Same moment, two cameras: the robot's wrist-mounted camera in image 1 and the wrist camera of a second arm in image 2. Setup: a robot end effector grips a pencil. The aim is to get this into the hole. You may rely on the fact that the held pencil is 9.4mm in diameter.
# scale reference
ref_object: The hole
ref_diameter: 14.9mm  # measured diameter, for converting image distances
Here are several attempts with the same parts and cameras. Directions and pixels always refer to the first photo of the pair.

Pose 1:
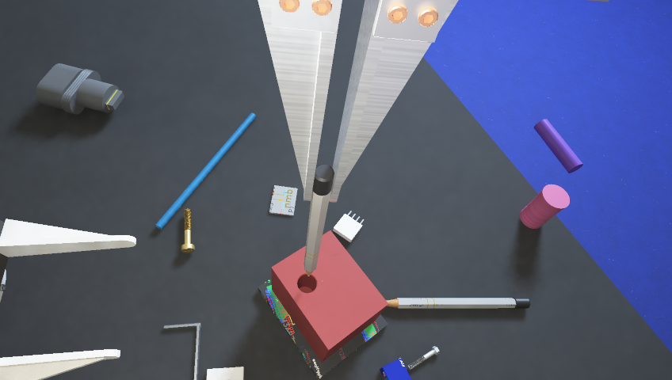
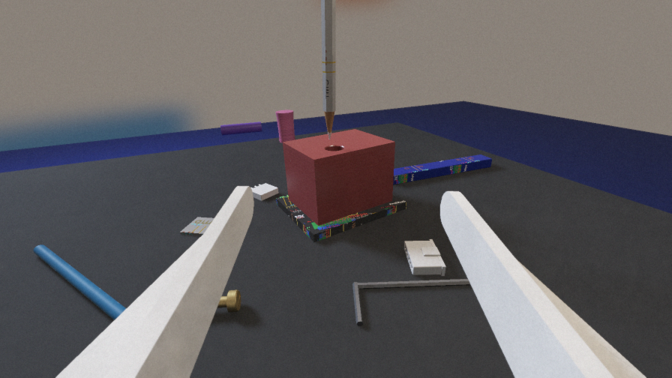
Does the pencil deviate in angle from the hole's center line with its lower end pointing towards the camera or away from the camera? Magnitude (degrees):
away, 2°
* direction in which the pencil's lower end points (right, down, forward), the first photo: [-0.10, 0.49, 0.86]

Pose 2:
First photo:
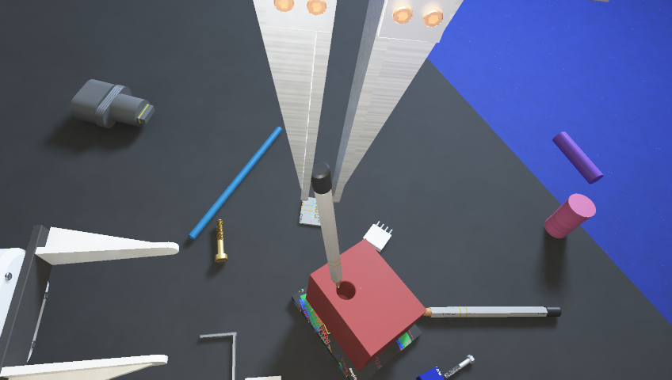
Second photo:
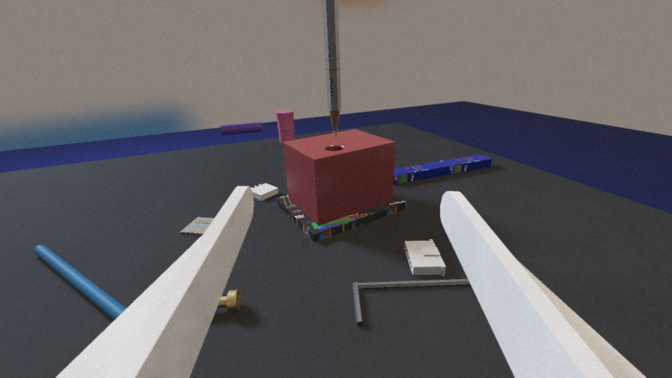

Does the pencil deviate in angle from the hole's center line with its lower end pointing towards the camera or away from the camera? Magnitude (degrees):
away, 4°
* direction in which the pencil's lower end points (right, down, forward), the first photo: [0.06, 0.55, 0.83]

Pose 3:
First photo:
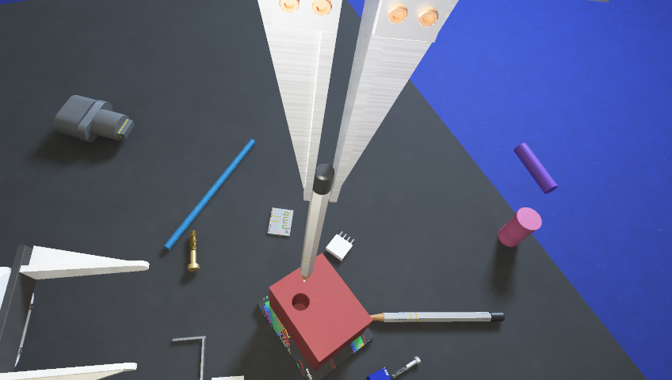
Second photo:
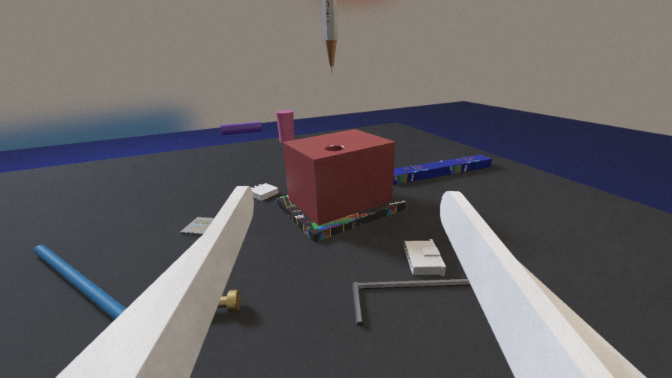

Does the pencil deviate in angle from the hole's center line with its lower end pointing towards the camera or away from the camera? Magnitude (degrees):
0°
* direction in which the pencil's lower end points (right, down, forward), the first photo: [-0.12, 0.52, 0.85]

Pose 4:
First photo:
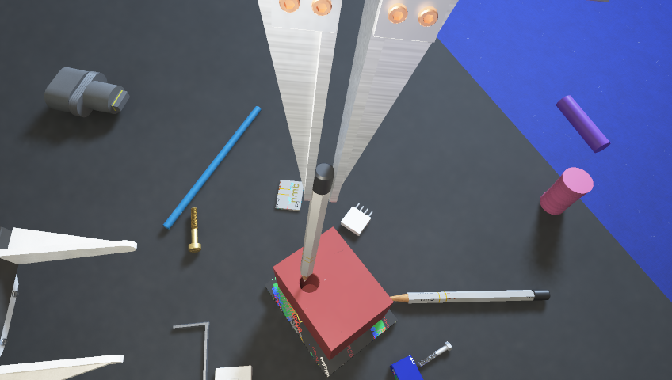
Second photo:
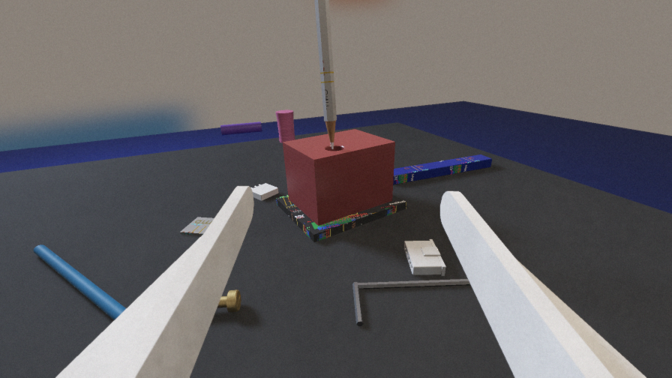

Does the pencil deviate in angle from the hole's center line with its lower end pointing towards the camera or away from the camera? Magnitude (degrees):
towards, 2°
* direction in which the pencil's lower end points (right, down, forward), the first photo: [-0.12, 0.52, 0.85]

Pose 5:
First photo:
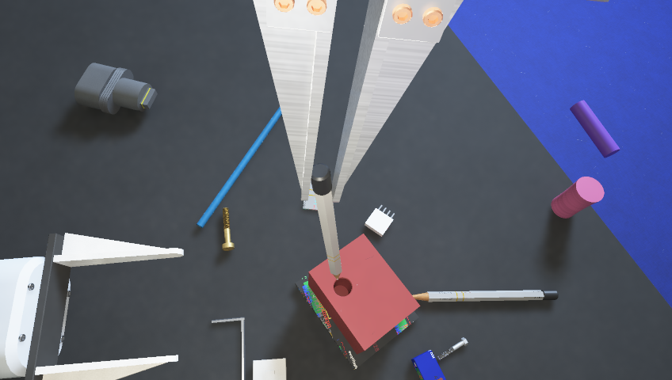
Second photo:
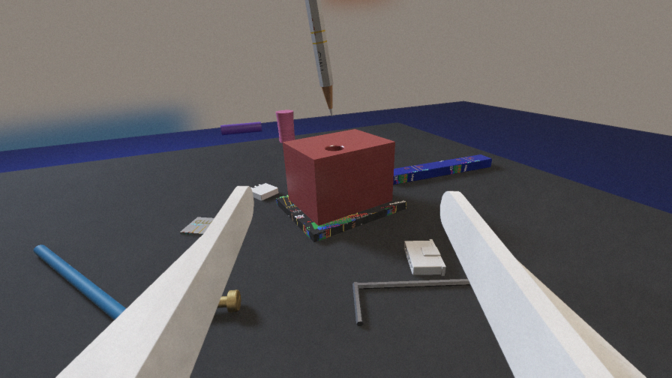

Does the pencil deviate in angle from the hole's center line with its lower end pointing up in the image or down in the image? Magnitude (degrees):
down, 6°
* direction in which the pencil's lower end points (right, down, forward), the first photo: [0.06, 0.51, 0.86]
